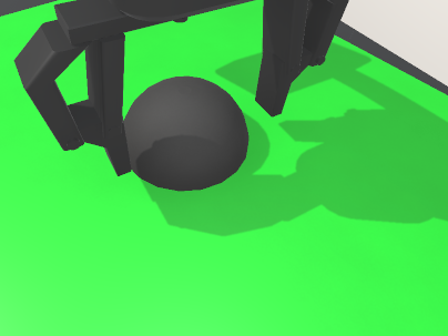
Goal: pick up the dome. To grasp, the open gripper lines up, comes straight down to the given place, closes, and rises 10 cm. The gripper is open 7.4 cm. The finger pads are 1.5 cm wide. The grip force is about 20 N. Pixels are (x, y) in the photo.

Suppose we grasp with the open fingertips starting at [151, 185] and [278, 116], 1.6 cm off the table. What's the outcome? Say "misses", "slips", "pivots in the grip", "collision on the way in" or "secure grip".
slips
